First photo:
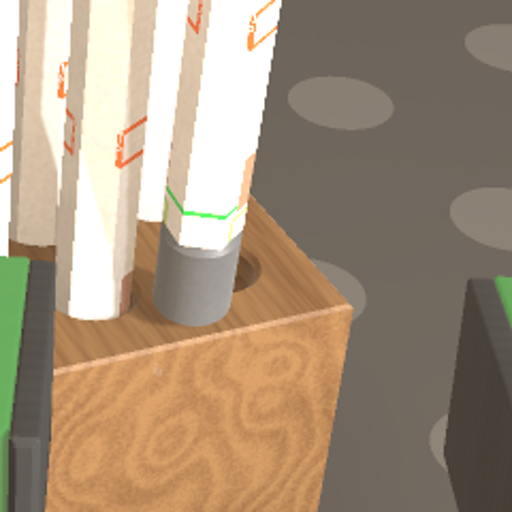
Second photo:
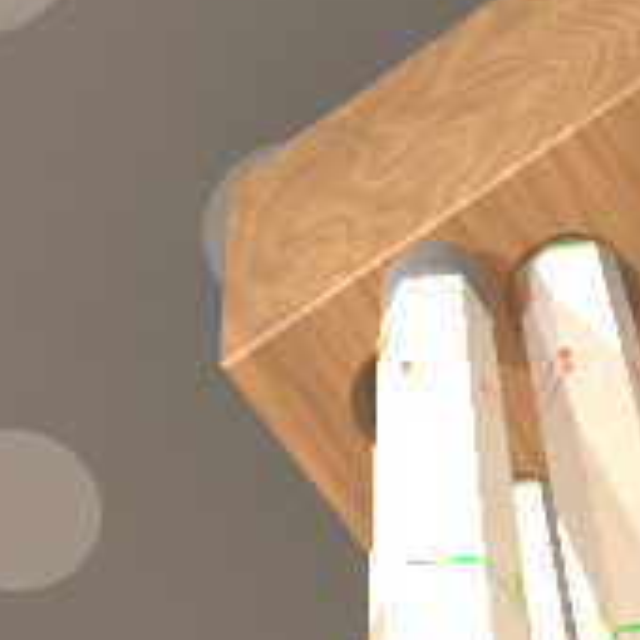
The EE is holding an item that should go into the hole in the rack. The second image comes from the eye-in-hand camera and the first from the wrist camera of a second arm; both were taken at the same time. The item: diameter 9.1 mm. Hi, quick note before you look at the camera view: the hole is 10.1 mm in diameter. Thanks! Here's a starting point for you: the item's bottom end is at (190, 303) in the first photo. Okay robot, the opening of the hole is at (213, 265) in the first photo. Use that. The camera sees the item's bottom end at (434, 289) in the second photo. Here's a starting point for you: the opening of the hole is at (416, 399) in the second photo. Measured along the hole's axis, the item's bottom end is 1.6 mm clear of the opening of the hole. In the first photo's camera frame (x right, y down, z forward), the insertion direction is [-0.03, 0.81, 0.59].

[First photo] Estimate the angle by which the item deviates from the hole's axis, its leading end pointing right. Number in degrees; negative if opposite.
-1.2
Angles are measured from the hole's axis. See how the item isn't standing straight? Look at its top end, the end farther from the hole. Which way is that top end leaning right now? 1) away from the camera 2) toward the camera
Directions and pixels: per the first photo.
2
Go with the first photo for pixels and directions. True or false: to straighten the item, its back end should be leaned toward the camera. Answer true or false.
false
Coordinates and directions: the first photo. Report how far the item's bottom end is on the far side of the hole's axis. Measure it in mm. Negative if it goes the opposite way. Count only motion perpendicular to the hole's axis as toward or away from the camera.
-10.7
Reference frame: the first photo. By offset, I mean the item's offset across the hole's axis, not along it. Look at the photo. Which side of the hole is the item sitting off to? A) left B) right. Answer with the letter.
A
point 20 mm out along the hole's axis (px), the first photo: (230, 123)
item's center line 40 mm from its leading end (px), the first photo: (230, 27)
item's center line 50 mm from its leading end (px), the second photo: (441, 448)
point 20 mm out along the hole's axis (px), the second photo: (425, 498)
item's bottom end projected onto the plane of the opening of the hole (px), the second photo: (433, 282)
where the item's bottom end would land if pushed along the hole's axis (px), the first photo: (189, 315)
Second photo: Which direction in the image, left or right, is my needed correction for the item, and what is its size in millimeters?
Left, 2.4 mm
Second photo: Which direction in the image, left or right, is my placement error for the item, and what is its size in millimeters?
Right, 2.4 mm
